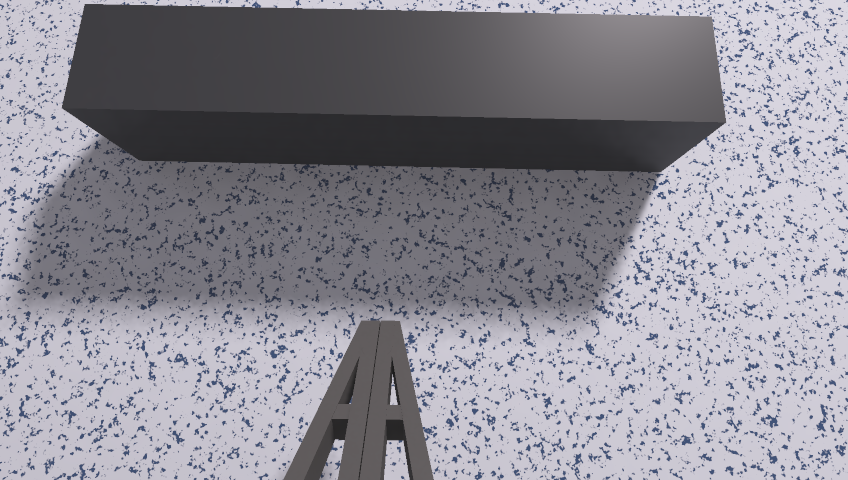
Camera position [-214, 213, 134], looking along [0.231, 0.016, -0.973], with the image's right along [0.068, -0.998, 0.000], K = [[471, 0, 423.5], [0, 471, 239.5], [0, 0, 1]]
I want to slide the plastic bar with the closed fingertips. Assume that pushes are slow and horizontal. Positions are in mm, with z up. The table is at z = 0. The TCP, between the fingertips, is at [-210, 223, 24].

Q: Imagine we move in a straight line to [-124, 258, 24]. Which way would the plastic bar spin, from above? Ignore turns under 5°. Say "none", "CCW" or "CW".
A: CW
